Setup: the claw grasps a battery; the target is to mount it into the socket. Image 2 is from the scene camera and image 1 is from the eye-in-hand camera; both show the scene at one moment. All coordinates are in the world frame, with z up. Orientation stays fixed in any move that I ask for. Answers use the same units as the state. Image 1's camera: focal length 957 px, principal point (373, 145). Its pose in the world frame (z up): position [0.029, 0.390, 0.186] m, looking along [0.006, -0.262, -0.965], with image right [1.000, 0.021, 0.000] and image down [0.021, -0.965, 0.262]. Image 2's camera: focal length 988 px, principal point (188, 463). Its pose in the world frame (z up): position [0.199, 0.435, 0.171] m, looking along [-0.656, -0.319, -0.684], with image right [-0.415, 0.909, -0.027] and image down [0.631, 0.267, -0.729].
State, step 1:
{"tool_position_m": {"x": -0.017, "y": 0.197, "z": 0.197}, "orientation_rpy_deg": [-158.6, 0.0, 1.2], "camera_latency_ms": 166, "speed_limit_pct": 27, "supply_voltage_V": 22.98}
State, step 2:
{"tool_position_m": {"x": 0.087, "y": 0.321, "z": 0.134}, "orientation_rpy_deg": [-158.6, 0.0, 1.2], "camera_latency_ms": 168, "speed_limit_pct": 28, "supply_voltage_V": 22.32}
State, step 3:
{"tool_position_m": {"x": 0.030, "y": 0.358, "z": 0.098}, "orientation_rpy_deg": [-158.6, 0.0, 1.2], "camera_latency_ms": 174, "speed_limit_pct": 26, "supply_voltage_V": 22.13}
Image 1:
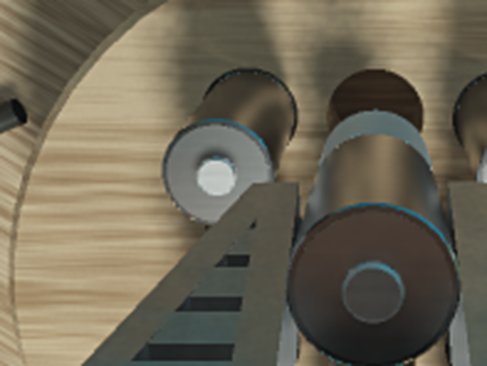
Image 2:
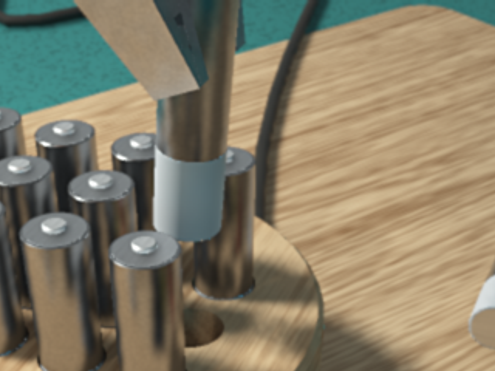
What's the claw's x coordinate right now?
0.030 m
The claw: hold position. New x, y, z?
{"x": 0.030, "y": 0.358, "z": 0.098}
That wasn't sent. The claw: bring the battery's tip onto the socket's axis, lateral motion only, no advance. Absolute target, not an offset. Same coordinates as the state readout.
{"x": 0.030, "y": 0.358, "z": 0.098}
